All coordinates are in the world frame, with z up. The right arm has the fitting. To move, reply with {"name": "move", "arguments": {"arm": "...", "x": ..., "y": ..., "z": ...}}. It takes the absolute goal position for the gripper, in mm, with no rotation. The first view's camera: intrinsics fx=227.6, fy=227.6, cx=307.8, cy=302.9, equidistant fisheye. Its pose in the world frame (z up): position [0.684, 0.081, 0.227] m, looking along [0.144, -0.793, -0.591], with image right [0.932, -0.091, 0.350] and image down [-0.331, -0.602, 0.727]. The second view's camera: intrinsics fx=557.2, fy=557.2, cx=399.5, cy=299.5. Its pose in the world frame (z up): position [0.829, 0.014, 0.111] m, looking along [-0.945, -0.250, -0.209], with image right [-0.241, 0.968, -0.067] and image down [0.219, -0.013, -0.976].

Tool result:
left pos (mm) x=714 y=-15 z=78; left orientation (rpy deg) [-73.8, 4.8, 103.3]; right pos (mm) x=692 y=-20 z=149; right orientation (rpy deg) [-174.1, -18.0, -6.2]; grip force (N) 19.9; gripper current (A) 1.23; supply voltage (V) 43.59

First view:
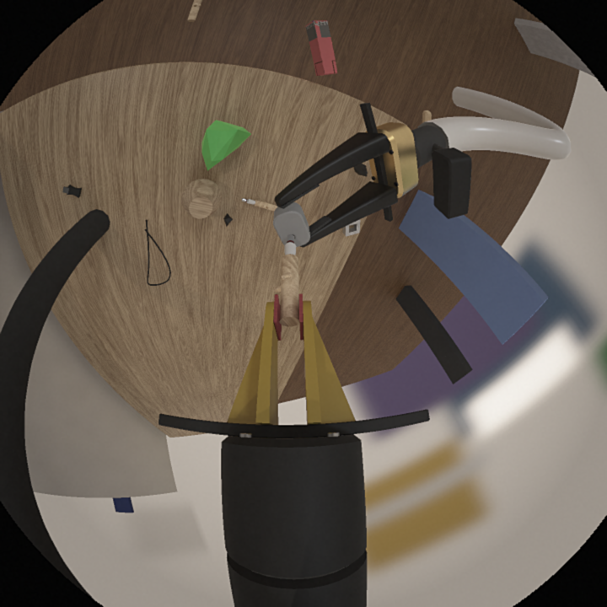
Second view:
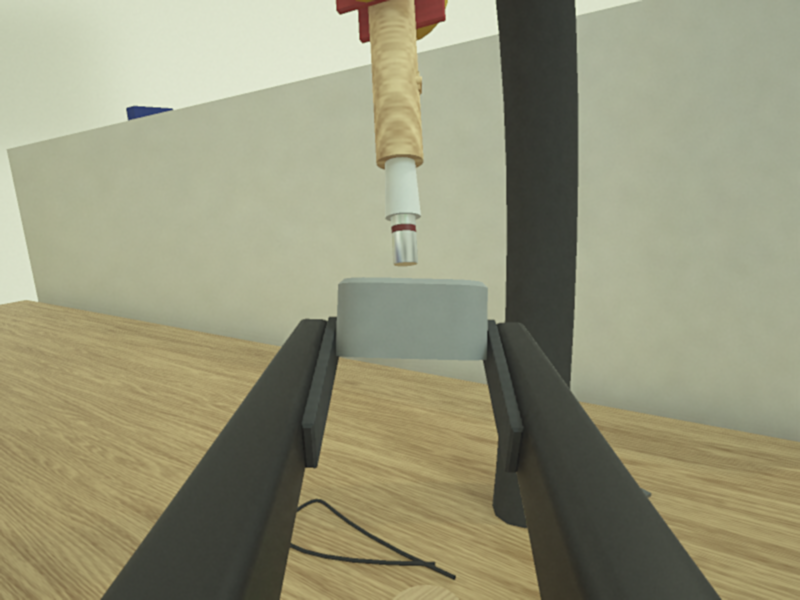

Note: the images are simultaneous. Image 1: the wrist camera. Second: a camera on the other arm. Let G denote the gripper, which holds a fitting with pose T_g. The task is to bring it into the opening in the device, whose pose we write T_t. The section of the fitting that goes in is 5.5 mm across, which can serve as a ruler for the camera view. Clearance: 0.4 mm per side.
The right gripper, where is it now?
x=692 y=-20 z=149
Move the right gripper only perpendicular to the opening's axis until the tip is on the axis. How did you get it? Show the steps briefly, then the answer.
Now at x=692 y=-20 z=149
Move by x=0 y=-4 z=0
x: 692 + 0 = 692
y: -20 - 4 = -24
z: 149 + 0 = 149
So: {"name": "move", "arguments": {"arm": "right", "x": 692, "y": -24, "z": 149}}
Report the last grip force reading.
19.9 N
